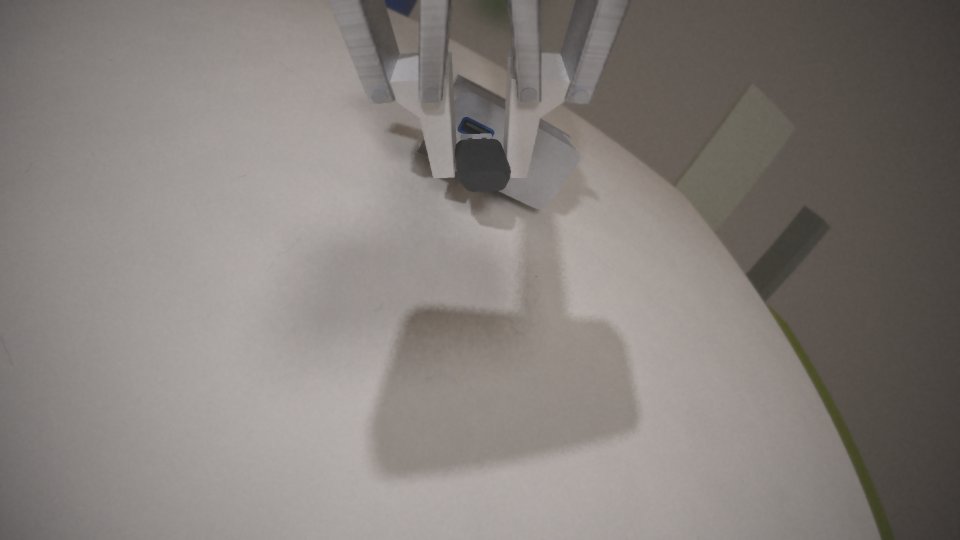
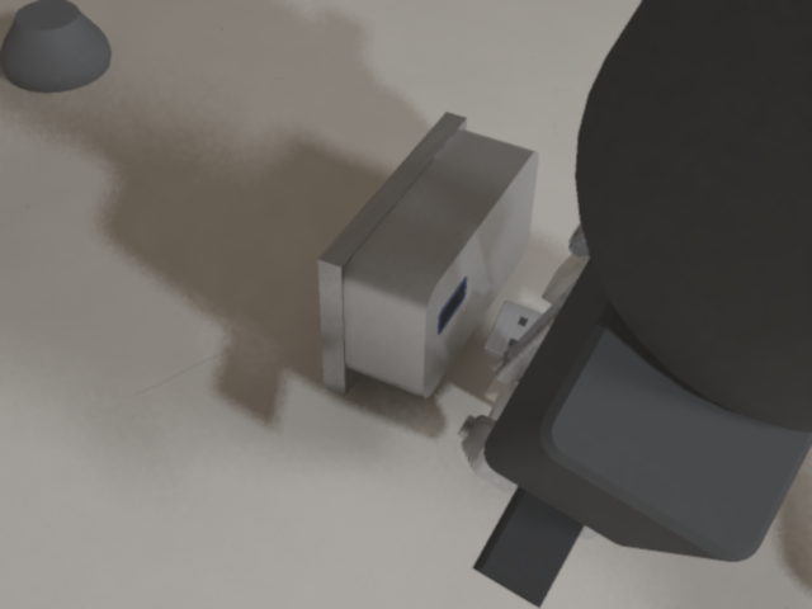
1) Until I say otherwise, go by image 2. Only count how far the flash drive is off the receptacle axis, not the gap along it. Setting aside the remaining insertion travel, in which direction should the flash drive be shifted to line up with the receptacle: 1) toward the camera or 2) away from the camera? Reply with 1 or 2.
2
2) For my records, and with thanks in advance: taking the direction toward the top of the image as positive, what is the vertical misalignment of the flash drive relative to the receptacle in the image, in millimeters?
-1 mm
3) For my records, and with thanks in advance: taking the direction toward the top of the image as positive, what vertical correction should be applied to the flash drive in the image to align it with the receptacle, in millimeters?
+1 mm
